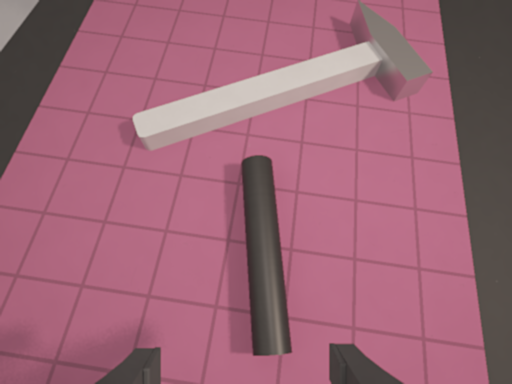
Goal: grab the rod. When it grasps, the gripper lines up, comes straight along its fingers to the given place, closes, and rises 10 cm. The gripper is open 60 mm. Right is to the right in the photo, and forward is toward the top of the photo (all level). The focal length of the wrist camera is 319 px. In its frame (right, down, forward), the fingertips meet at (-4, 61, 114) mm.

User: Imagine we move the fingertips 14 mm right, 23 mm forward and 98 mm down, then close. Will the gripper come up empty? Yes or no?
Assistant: No

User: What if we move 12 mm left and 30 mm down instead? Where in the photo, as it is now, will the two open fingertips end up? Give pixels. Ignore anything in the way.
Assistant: (150, 358) and (285, 355)

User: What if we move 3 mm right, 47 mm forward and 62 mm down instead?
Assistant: (200, 265) and (301, 263)
